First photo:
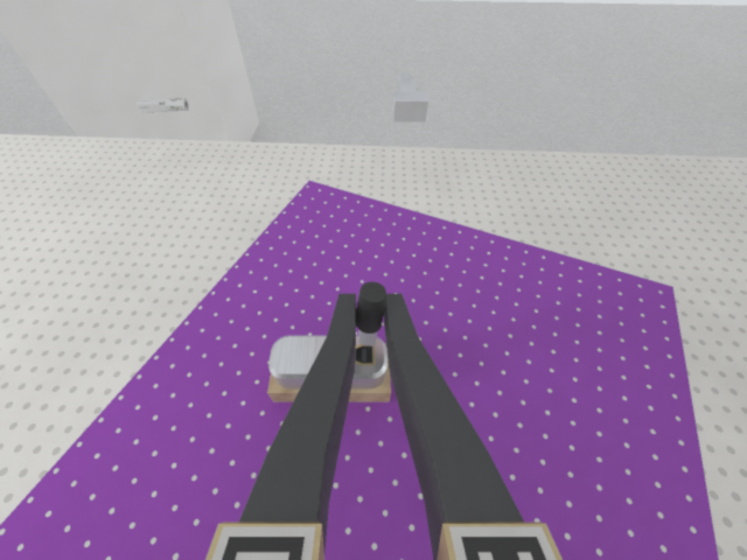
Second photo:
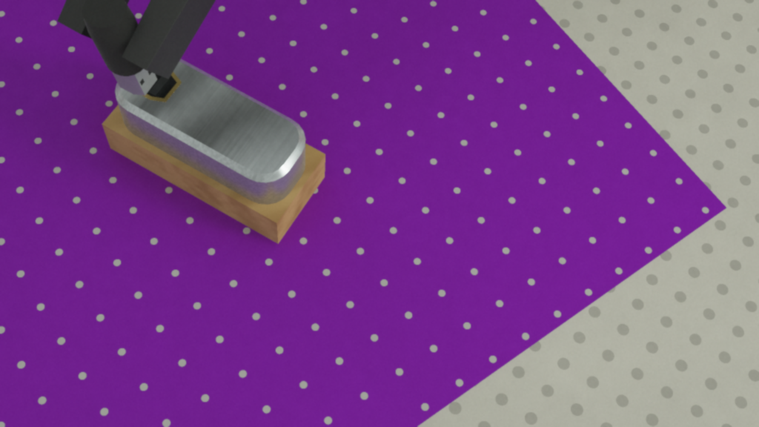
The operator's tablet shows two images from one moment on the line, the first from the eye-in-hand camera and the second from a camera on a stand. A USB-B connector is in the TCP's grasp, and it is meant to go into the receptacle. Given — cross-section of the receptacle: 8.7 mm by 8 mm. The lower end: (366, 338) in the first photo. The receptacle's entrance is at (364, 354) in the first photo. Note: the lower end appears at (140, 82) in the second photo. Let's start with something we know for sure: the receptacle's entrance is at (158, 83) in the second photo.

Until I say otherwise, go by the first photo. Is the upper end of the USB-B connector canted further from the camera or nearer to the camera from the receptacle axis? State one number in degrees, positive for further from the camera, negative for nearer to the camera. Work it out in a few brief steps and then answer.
If it were straight, the USB-B connector would be seen about 26° from end-on
It's seen about 32° from end-on
Its upper end leans 32 - 26 = 6° further from the camera, so its lower end points nearer to the camera
Answer: 6
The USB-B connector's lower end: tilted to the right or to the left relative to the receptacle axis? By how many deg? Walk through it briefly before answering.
Lower end at (366, 338)
30 mm back along its center line: (372, 297)
If it were straight, that would be at (367, 302)
The difference has a component of 4.9 px to the right
At about 2.57 px/mm, that's 4.9 / 2.57 = 1.9 mm
Its upper end leans asin(1.9 / 30) = 4° that way, so its lower end points to the left
Answer: 4° left
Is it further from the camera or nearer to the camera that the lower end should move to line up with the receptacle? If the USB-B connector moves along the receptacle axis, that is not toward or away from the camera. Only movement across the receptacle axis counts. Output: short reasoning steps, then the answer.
The first photo: lower end at (366, 338), receptacle at (364, 354)
The second photo: lower end at (140, 82), receptacle at (158, 83)
Let g be the gap along the axis, d the offset away from the first photo's camera, and s the offset to the right in the first photo
s ≈ 1.1 mm
In the first photo it looks 7.3 mm out along the axis: 0.4 g + 0.92 d - 0.01 s = 7.3
In the second photo it looks 1.4 mm out along the axis: 0.55 g - 0.56 d + 0.62 s = 1.4
Solving: g = 6.5 mm, d = 5.1 mm
Answer: Nearer
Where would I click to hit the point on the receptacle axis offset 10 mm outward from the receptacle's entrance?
(364, 345)
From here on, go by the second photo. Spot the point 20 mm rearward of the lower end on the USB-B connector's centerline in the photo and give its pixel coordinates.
(119, 40)
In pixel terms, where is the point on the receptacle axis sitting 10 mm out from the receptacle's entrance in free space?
(153, 63)
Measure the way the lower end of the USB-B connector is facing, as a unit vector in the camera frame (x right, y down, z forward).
[0.03, 0.39, 0.92]
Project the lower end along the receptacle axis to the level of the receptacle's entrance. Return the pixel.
(143, 95)
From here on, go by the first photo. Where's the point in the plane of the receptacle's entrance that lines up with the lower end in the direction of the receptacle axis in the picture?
(366, 344)
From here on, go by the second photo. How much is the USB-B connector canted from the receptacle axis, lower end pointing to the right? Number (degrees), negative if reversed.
6
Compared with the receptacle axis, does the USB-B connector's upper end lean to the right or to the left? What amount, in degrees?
6° left
